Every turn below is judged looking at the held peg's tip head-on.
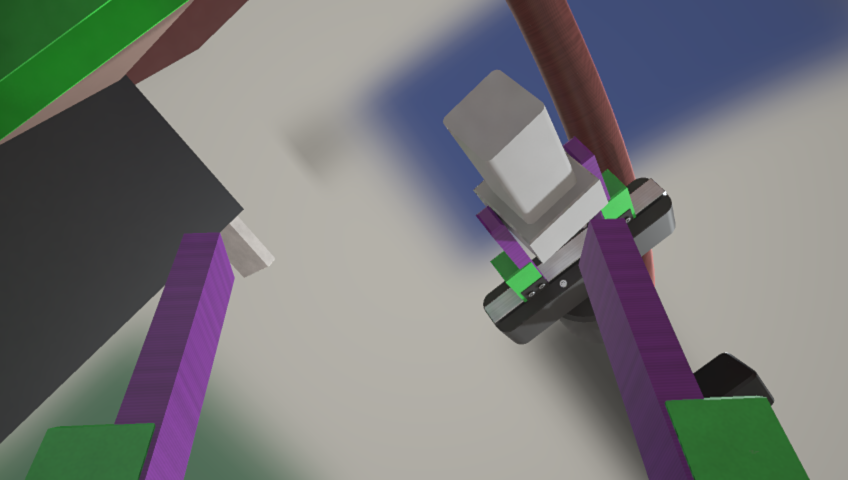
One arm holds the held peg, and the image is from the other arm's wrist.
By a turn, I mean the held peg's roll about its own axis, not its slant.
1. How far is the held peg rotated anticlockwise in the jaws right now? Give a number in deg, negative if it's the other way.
6
